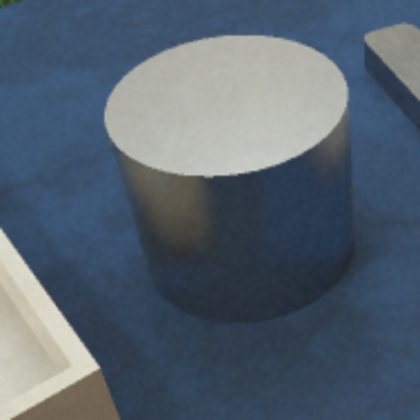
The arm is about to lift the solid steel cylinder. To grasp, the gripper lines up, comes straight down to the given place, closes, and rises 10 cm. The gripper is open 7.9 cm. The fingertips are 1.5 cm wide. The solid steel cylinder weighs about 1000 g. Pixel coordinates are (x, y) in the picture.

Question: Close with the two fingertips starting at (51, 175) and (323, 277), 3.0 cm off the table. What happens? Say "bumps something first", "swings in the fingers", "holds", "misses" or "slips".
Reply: slips
